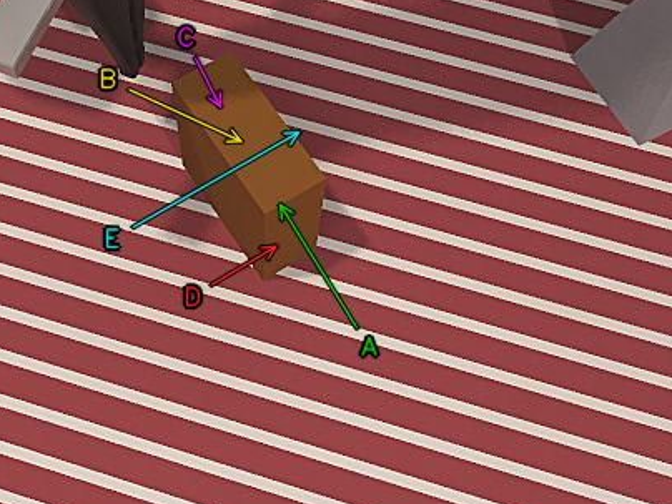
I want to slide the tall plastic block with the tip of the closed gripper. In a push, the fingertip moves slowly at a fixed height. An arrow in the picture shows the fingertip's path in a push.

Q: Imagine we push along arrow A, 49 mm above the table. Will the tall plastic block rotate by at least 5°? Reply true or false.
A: false
